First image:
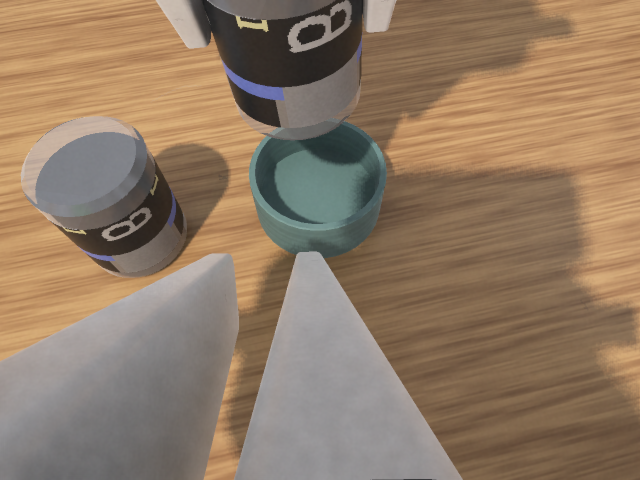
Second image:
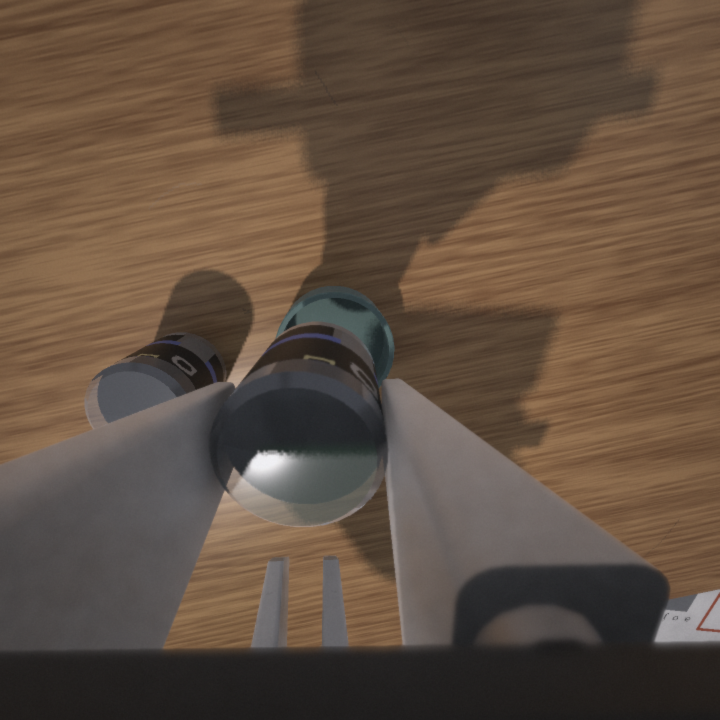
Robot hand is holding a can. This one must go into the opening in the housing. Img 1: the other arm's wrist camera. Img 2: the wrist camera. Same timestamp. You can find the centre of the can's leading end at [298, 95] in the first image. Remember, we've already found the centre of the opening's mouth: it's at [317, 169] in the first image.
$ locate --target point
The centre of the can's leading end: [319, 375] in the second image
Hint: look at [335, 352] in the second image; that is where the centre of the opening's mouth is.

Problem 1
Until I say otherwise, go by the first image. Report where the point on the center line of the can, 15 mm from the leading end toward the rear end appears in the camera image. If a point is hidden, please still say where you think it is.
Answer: [291, 46]

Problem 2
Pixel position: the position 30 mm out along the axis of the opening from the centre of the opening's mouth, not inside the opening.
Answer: [316, 96]

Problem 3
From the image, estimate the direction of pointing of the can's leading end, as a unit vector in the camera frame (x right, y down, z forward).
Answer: [0.06, 0.44, 0.90]

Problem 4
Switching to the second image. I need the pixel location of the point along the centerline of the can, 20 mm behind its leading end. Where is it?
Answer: [311, 406]

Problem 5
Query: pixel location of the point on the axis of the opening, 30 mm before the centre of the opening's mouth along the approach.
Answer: [336, 383]

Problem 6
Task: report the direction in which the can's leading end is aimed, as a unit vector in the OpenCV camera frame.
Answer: [0.00, -0.33, 0.94]

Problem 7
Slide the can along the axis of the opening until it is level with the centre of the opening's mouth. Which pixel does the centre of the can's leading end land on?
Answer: [321, 348]

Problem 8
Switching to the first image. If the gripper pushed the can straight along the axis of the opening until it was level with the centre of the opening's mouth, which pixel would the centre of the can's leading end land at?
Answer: [302, 164]

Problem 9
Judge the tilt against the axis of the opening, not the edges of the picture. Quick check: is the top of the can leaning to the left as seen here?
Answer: Yes.

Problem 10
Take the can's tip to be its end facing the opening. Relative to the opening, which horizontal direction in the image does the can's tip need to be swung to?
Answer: Left

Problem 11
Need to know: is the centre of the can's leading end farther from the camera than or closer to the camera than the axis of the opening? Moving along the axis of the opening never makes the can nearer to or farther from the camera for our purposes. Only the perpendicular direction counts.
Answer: Farther

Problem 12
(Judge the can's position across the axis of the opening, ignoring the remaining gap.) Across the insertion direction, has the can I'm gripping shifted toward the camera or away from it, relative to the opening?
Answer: It has shifted away from the camera.

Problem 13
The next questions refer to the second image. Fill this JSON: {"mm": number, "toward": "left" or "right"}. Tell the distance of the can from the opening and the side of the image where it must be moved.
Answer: {"mm": 5, "toward": "right"}

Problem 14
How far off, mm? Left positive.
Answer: 5 mm

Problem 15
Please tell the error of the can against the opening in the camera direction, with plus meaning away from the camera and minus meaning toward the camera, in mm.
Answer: -2 mm
